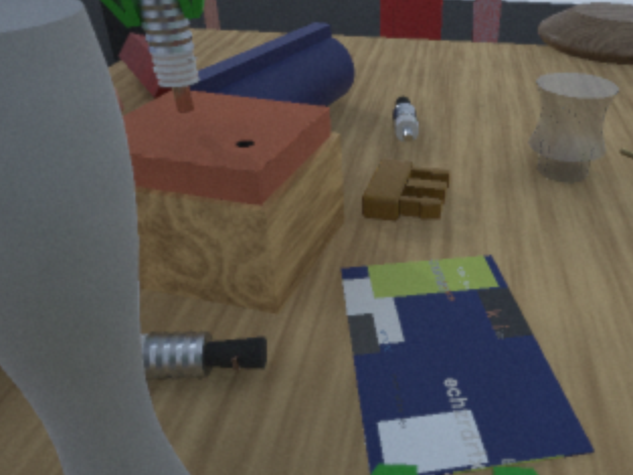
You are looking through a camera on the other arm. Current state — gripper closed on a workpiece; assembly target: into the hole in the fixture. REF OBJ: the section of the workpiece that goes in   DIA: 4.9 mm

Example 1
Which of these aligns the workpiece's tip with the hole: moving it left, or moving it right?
right

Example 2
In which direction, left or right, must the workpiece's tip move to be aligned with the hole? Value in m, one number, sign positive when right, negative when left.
0.0152

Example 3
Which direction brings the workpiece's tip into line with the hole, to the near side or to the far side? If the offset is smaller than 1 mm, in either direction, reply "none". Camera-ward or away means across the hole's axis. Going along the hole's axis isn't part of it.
near side

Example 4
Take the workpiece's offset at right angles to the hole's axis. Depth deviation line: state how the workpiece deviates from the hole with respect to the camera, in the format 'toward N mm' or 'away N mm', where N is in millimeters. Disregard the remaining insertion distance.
away 17.7 mm

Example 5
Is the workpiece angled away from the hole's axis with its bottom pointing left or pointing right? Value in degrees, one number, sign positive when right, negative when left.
2

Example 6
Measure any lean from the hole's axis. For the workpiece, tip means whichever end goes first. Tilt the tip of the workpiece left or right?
Left
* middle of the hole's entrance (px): (244, 143)
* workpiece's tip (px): (186, 110)
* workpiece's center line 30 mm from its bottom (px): (162, 7)
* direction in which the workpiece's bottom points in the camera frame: [0.02, 0.86, 0.52]
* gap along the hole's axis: 0.0054 m
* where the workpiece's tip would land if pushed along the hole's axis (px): (189, 127)
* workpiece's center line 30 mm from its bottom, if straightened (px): (166, 8)
